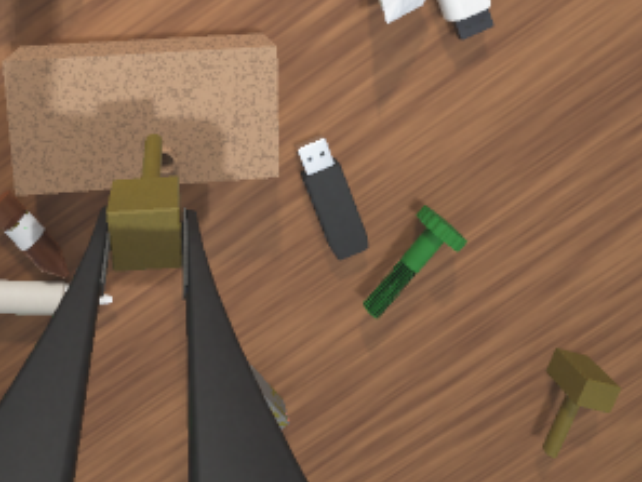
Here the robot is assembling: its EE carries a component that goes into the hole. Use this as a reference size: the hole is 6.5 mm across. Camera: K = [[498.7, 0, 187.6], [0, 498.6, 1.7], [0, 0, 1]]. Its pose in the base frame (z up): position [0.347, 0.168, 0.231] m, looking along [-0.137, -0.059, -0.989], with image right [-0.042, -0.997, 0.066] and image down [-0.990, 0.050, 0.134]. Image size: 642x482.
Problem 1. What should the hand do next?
Swing the component's tail end 3° to the right and 7° nearer to the camera, pivoting on its tip. Move the component 0.3 cm to the right and 1.4 cm further from the camera. Then push it straight in.
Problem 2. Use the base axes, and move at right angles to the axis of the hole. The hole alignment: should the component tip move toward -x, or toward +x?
-x
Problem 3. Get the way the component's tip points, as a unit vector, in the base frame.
[0.13, -0.05, -0.99]
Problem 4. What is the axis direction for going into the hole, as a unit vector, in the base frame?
[0.00, 0.00, -1.00]
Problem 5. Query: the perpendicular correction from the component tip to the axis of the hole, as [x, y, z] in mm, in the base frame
[-14.1, -3.0, 0.0]
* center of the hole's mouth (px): [164, 162]
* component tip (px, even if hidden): [154, 140]
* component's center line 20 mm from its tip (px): [150, 178]
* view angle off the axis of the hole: 26°
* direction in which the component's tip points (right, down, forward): [-0.02, -0.26, 0.96]
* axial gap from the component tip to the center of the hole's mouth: 1.3 cm
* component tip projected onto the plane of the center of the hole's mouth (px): [154, 124]
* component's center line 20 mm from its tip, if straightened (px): [153, 169]
